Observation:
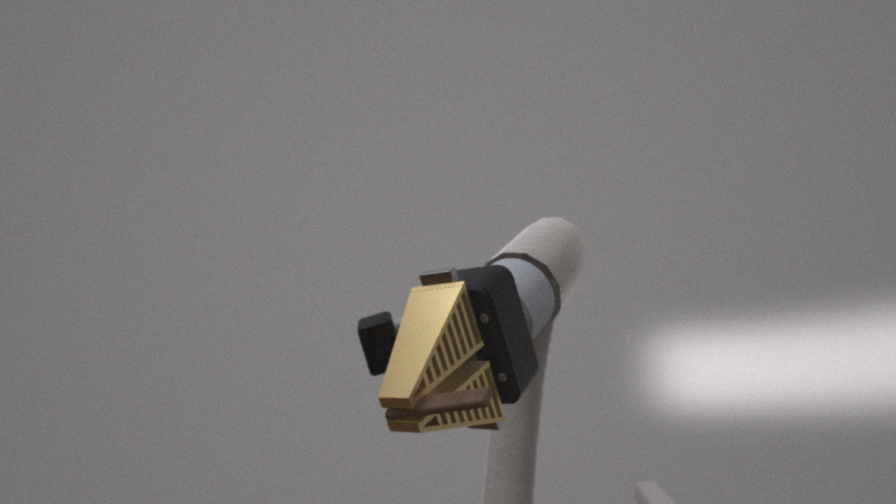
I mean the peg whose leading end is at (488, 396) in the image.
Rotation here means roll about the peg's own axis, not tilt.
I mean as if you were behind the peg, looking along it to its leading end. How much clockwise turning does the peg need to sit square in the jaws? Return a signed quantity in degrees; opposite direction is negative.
-9
